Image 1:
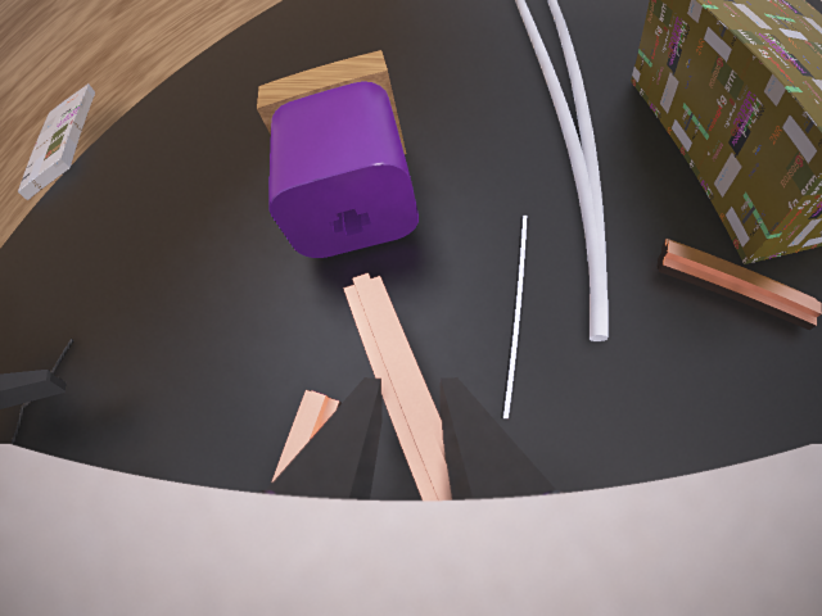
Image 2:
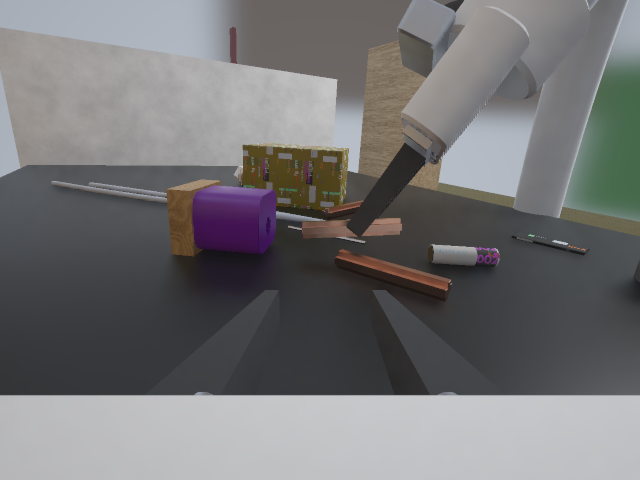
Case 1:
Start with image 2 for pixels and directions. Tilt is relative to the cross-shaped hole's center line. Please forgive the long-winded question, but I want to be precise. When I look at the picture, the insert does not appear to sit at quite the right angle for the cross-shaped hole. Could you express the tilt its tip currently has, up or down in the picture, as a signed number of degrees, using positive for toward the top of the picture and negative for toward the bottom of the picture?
-7.1°

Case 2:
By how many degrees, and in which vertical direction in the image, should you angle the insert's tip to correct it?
7.1° up

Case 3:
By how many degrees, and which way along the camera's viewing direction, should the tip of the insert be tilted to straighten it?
9.1° away from the camera

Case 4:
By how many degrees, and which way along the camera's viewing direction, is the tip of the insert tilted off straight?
9.1° toward the camera

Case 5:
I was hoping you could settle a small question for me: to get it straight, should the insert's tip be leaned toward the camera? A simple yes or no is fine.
No

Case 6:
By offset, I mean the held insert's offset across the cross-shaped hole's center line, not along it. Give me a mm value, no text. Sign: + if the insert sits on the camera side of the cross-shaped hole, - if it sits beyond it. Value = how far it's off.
-1.1

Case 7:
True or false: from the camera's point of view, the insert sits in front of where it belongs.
False

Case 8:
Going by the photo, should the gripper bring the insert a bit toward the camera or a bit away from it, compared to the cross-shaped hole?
A bit toward the camera, 1.1 mm.
